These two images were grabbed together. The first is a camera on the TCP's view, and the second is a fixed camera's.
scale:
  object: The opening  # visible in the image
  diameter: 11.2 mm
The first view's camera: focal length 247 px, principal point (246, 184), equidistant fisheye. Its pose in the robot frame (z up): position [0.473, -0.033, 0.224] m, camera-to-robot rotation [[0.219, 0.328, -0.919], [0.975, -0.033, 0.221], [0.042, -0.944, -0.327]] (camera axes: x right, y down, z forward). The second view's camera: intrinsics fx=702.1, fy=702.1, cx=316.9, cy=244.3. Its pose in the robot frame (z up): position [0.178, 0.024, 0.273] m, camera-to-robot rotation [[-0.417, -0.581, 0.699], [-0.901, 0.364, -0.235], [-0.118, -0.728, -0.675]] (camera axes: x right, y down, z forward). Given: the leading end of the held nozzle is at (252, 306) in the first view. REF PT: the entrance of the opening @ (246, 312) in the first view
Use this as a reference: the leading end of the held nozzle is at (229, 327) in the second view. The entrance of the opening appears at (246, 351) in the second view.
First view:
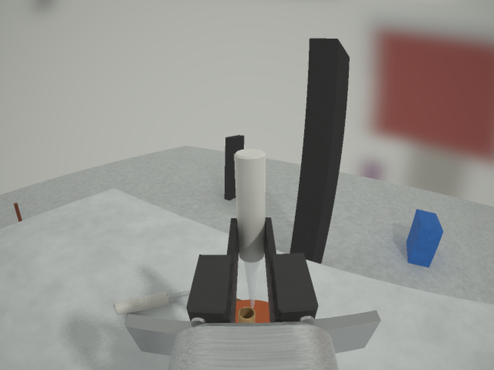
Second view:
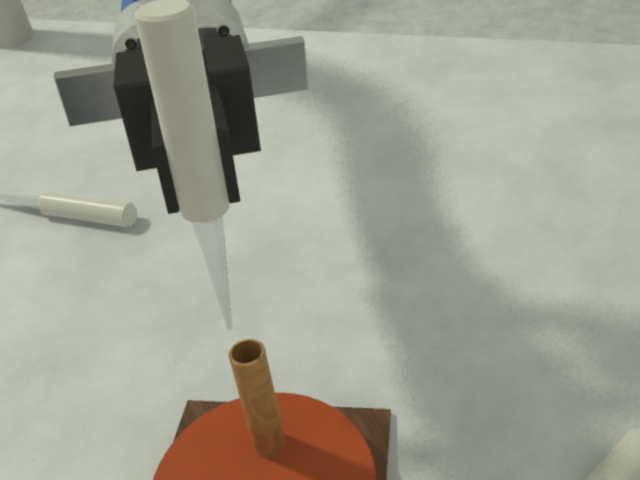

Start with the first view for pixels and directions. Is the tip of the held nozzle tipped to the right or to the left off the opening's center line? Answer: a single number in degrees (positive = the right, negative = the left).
+2
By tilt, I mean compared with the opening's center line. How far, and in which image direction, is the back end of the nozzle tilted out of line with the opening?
2° to the left
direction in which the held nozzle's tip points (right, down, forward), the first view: [0.02, 0.91, 0.40]
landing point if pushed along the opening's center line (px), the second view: (235, 349)
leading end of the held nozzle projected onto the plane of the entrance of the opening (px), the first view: (251, 315)
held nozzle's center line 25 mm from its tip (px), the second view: (218, 274)
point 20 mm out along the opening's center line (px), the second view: (236, 312)
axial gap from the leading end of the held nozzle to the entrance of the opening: 11.2 mm
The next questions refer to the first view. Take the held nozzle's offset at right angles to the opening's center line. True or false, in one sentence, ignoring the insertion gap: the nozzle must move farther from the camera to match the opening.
True, it must move farther from the camera.
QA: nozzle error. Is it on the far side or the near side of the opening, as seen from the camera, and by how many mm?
Near side, 2.4 mm
